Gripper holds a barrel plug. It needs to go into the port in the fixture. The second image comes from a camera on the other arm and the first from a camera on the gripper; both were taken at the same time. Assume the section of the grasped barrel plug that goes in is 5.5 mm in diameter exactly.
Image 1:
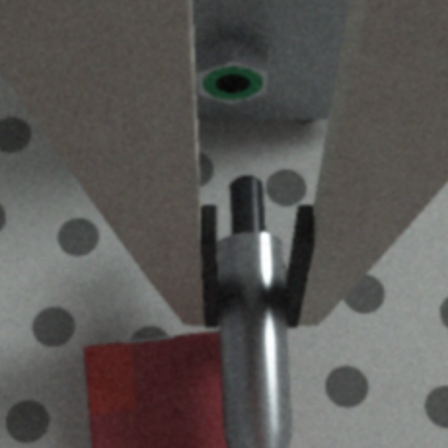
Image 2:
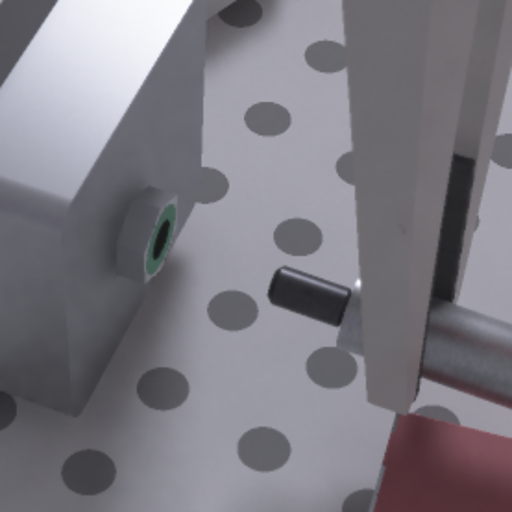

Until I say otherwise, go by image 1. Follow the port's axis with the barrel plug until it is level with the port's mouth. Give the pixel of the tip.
[243, 95]

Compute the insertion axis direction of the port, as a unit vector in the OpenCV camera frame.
[-0.02, -0.96, 0.29]

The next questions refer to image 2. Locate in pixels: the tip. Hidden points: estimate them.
[272, 282]

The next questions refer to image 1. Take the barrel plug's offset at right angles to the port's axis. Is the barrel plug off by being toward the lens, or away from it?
Away from the lens, 3.7 mm.

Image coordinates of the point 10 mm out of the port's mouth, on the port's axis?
[233, 138]

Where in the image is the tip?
[246, 180]

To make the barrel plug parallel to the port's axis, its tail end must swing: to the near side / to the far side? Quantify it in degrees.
3° to the near side

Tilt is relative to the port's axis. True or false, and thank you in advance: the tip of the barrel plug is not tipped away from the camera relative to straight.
True

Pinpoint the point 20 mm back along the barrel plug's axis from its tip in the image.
[251, 298]

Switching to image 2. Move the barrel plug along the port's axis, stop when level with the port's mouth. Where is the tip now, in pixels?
[166, 247]

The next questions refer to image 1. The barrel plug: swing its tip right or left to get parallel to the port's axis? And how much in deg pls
1° right

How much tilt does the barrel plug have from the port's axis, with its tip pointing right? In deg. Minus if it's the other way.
-1

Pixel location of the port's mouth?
[232, 83]

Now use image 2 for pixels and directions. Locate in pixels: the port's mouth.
[160, 239]
